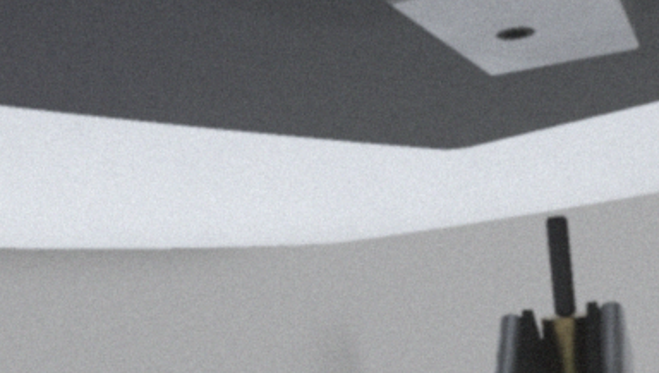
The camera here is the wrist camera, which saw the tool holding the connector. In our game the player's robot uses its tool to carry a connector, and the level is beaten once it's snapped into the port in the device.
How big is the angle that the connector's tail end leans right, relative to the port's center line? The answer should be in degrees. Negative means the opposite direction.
-2
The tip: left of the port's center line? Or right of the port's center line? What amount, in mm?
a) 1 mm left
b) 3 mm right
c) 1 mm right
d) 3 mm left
b
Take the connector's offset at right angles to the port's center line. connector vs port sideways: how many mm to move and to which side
3 mm, left
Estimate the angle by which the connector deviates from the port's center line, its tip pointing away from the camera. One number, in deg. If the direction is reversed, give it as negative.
-1
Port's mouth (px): (515, 33)
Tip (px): (556, 216)
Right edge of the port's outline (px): (527, 32)
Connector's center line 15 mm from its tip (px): (564, 299)
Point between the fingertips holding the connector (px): (567, 335)
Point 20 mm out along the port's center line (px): (528, 137)
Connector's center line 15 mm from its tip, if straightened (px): (567, 298)
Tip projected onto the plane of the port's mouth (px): (531, 30)
